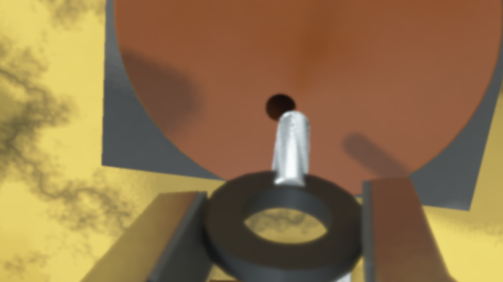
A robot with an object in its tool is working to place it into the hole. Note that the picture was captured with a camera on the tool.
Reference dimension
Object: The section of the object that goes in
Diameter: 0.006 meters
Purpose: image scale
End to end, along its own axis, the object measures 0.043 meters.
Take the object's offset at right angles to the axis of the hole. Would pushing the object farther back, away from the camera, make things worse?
No

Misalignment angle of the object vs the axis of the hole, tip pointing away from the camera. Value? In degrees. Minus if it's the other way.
-3

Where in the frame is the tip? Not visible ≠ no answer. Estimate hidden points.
[294, 124]

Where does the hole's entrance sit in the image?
[280, 108]

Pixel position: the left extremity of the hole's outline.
[265, 104]

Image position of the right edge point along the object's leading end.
[308, 127]

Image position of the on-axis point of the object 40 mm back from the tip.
[282, 266]

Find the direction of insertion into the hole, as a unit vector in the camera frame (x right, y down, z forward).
[-0.04, -0.31, 0.95]

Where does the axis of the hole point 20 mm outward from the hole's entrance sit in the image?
[269, 149]

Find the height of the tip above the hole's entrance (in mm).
11.5 mm

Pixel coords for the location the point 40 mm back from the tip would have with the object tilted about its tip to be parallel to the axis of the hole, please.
[270, 249]

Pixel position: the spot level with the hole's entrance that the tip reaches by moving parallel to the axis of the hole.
[298, 103]
